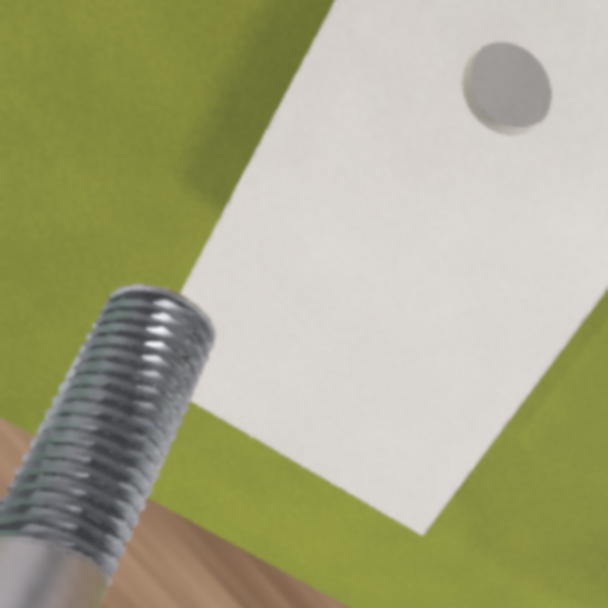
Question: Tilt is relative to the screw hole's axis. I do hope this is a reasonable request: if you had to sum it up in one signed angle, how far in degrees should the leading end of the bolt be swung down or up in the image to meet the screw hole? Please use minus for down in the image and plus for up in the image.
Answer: -23°
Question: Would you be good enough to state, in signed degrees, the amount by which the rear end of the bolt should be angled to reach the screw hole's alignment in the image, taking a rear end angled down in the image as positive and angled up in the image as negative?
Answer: -23°
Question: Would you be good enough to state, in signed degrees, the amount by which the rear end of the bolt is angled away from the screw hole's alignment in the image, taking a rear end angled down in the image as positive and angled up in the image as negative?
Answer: +23°
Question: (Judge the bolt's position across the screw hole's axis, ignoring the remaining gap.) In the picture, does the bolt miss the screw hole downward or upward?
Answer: It misses downward in the picture.
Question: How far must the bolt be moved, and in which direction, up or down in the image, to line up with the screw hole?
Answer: 14.3 mm up
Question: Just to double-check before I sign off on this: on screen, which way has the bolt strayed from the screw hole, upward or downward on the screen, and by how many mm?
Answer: Downward, 14.3 mm
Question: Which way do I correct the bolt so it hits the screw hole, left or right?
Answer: right
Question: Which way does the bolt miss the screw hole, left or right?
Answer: left
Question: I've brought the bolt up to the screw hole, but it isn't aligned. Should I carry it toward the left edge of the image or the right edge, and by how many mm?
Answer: The right edge, 27.6 mm
